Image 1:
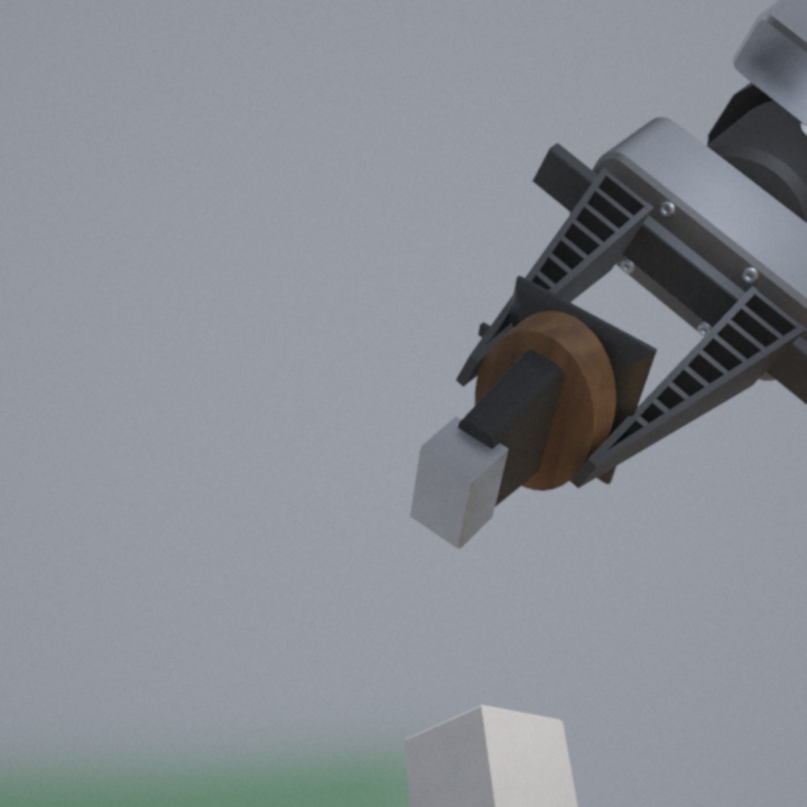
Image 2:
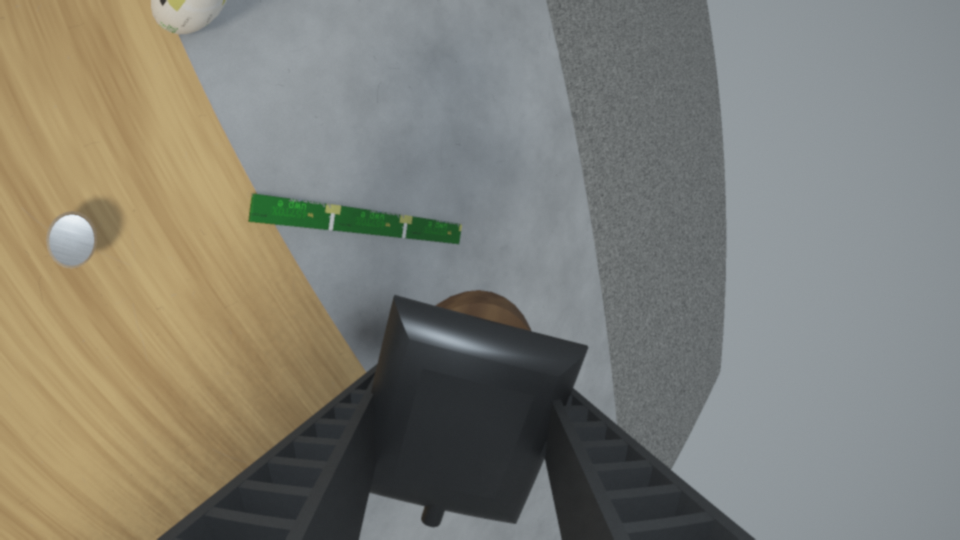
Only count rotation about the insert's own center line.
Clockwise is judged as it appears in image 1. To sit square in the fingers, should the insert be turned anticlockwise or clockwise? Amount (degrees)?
clockwise, 15°
